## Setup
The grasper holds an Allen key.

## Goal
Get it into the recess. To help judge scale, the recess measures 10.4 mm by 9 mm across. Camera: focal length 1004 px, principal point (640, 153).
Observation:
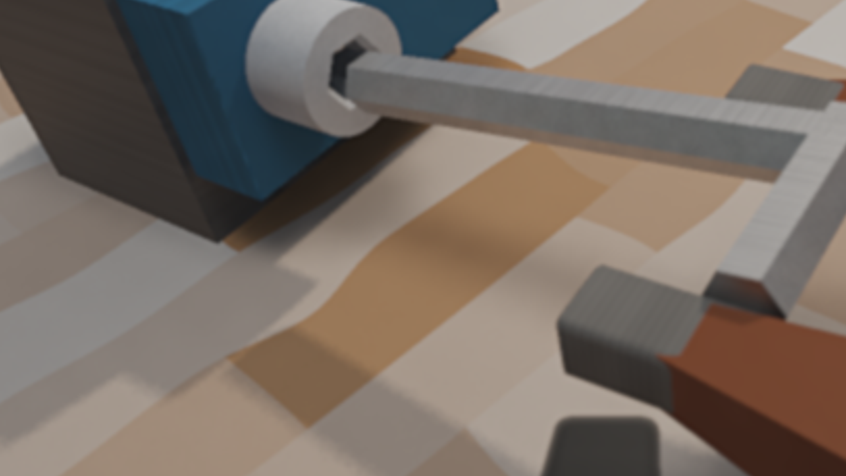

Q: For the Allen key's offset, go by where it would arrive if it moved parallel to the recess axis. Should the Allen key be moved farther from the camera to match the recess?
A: Yes

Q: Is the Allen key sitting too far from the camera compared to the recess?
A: No

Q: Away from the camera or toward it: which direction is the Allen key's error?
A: Toward the camera.

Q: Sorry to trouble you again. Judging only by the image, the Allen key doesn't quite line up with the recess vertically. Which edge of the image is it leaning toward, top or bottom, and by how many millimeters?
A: Bottom, 1.1 mm

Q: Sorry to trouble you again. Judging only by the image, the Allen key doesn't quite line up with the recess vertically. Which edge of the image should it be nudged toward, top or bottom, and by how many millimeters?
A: Top, 1.1 mm

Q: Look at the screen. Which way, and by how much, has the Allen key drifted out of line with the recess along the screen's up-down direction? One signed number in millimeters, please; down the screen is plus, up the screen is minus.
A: +1.1 mm

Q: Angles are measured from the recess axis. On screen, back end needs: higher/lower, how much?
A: Lower, 6°

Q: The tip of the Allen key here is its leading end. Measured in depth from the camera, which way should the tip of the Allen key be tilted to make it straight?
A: Toward the camera
